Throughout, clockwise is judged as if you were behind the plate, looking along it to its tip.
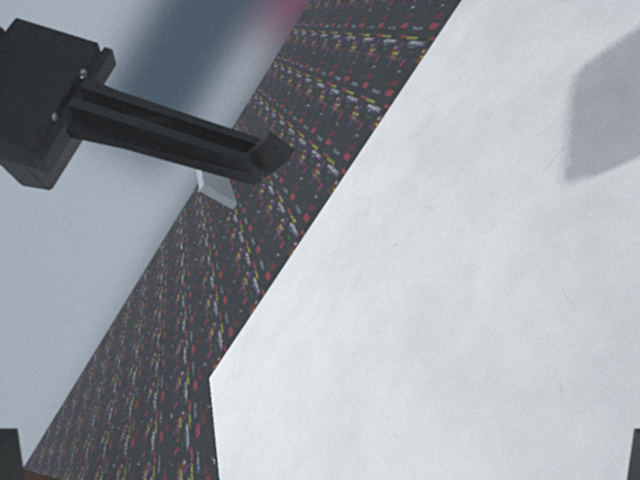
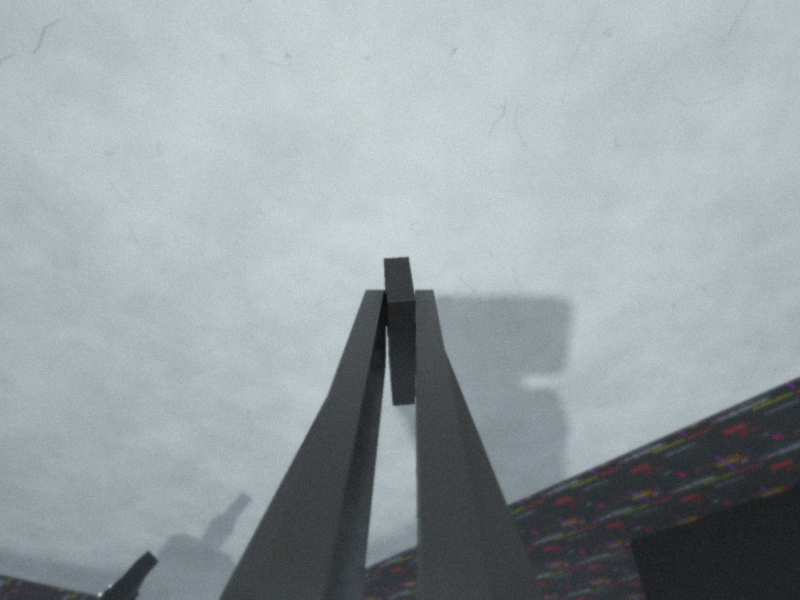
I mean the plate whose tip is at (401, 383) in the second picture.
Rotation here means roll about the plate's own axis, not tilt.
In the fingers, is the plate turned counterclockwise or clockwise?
Counterclockwise
